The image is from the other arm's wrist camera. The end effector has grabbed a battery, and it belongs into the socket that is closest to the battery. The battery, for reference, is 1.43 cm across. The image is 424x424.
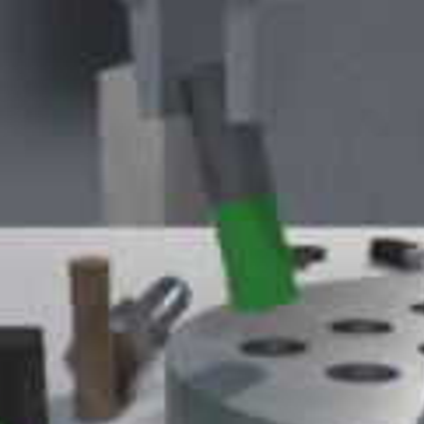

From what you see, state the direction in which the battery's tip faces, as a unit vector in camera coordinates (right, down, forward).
[0.26, 0.93, 0.27]
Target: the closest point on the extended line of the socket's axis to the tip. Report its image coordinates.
(274, 303)
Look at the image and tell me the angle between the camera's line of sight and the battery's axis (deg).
82°
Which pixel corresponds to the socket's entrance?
(273, 347)
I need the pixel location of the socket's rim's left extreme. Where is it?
(238, 347)
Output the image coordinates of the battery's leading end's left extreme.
(234, 314)
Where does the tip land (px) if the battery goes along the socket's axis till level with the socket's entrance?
(266, 350)
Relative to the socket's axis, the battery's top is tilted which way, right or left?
Left
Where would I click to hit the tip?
(266, 306)
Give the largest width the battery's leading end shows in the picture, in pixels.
66 px
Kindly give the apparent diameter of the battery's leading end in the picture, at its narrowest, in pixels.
9 px
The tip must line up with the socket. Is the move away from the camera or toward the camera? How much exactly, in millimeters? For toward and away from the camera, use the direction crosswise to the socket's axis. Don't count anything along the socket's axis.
Hard to tell from this view: probably between 2.0 mm toward and 11.0 mm away. A closer look or another angle would help.
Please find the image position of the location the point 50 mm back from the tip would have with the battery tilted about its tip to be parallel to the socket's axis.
(270, 61)
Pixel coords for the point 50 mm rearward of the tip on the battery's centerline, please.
(213, 69)
